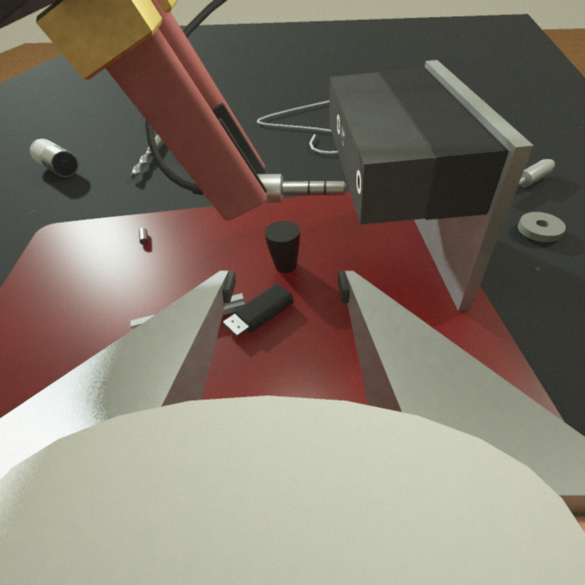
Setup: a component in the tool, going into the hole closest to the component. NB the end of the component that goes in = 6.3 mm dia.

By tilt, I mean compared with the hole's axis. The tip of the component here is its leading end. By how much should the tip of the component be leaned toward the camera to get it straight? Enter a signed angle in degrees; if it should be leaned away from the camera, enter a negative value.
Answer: -7.1°

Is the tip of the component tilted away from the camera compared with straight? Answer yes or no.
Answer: no

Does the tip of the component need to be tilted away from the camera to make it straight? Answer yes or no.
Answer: yes

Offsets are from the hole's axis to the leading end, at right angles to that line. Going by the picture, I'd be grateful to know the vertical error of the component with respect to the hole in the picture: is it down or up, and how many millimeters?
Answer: Down, 2.2 mm

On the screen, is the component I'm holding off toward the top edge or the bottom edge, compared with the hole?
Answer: bottom

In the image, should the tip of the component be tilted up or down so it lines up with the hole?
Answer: up

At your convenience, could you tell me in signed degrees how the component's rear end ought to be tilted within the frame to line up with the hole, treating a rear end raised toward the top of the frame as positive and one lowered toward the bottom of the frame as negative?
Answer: -4.8°

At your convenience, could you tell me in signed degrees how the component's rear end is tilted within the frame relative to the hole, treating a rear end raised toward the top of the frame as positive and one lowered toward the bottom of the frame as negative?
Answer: +4.8°
